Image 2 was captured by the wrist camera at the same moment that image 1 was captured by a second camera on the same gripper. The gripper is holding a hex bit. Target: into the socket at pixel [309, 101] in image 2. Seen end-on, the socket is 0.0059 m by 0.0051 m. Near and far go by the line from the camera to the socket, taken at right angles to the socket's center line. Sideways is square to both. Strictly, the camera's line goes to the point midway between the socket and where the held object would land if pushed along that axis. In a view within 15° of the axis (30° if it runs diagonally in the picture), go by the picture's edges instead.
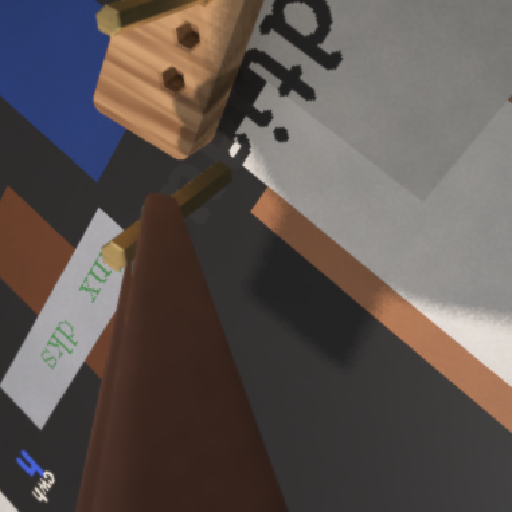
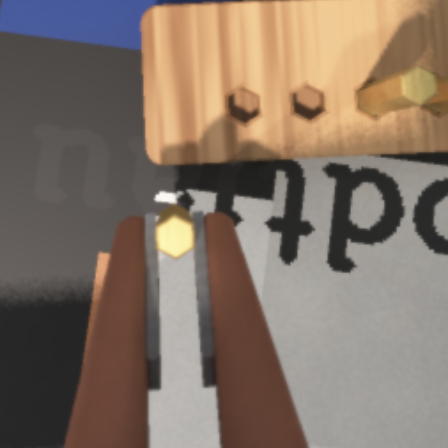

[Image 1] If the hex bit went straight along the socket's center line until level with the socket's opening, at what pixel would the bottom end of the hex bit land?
(225, 170)

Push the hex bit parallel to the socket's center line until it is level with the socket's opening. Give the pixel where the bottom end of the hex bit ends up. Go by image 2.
(174, 220)

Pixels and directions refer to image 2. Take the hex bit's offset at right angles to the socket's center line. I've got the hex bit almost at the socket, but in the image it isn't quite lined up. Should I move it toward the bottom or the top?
top

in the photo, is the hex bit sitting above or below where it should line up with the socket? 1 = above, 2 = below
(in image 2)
2

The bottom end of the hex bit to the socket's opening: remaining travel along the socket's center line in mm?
1.3 mm

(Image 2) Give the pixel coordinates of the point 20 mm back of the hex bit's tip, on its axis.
(174, 228)

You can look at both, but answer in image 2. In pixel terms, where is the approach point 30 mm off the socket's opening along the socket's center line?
(340, 89)

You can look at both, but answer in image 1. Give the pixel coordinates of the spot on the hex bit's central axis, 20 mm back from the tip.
(170, 213)

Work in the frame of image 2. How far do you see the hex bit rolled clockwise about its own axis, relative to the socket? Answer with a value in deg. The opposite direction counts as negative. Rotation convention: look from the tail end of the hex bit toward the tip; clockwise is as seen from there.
0

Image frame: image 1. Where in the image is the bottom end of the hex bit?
(222, 173)

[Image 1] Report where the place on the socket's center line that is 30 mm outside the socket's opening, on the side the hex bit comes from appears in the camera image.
(96, 73)

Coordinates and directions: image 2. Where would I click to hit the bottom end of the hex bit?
(174, 220)

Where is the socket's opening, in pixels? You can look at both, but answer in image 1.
(186, 35)
